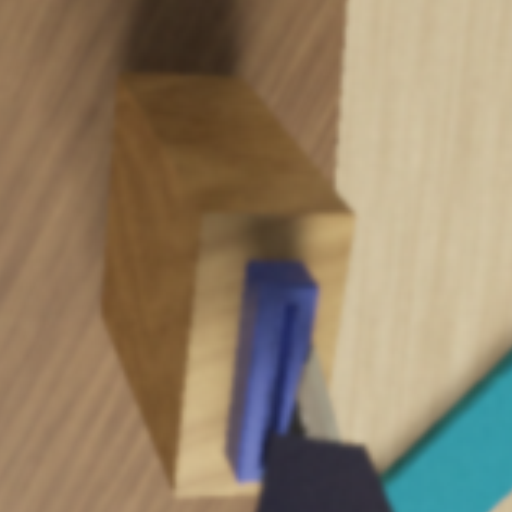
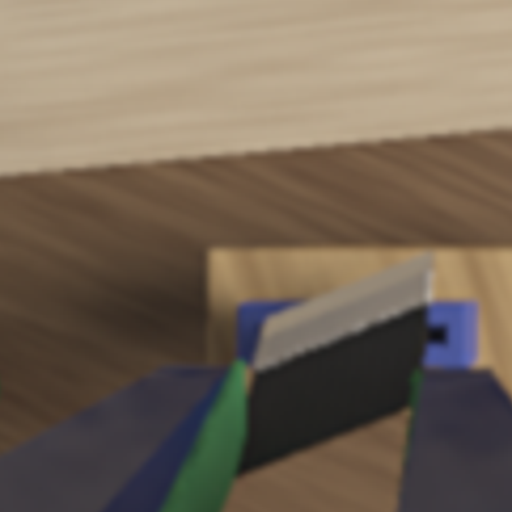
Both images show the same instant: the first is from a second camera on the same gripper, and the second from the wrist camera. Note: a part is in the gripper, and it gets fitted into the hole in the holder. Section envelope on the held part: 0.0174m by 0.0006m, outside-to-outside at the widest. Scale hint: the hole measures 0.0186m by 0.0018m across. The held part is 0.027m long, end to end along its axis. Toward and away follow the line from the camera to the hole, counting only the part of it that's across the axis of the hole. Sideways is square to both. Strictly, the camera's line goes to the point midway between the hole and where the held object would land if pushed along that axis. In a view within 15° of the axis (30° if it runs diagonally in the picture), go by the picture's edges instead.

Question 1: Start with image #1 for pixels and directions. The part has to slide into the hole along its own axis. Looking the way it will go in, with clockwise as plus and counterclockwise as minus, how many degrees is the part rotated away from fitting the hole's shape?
-22°
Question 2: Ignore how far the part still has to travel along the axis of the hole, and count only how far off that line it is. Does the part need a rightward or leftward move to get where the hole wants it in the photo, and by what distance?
Leftward, 3 mm
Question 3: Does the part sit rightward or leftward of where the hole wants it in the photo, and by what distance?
Rightward, 3 mm
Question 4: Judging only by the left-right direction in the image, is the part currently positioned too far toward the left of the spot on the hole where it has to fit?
No
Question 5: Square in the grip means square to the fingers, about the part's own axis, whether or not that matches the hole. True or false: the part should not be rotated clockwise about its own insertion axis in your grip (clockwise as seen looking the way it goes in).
False
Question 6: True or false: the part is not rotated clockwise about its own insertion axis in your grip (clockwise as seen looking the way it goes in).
True
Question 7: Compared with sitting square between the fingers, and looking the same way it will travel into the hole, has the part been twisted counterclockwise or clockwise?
counterclockwise
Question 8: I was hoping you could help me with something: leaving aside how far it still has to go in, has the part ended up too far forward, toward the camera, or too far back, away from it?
back
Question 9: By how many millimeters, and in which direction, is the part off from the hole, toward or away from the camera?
3 mm away from the camera
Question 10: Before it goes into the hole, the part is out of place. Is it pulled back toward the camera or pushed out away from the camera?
Pushed out
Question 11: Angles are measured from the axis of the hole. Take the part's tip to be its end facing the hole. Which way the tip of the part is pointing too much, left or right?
It points too much to the right.
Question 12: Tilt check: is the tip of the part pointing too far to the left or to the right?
right
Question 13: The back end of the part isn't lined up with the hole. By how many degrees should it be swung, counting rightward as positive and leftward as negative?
+25°
